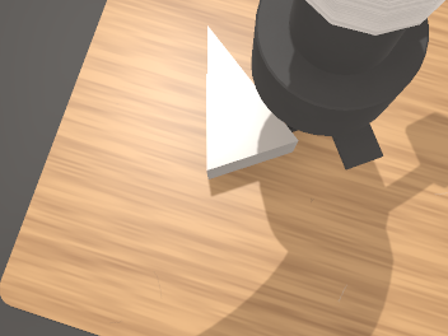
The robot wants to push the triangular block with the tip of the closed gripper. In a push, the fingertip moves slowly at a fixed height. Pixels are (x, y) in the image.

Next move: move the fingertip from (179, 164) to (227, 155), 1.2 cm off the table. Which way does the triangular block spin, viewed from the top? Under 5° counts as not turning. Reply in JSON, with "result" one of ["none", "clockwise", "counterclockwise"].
{"result": "counterclockwise"}
